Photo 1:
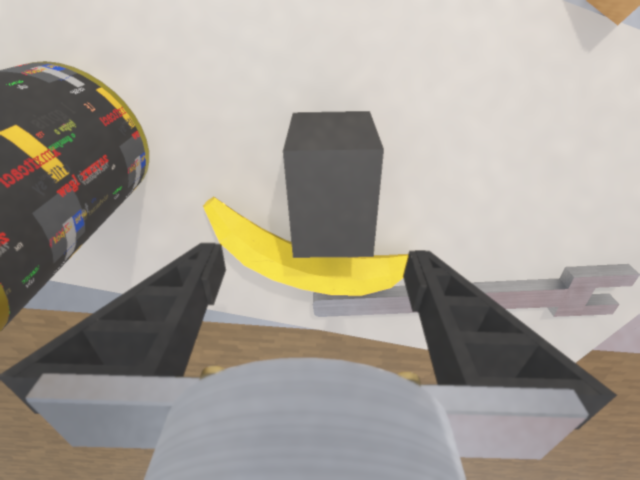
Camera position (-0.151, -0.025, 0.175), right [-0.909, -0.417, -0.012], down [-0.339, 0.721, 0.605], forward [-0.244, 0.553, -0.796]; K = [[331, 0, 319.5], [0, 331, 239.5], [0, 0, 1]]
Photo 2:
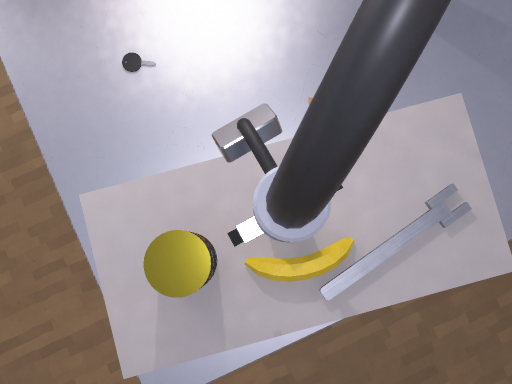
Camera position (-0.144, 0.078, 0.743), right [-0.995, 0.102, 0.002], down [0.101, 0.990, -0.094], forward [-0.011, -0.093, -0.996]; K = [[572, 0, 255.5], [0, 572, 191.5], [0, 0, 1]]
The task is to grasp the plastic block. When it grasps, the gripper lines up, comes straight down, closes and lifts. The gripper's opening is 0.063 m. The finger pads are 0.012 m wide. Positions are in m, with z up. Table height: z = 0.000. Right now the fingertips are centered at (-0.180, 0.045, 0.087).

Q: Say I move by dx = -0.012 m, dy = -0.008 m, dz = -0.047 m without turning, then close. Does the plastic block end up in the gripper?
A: Yes
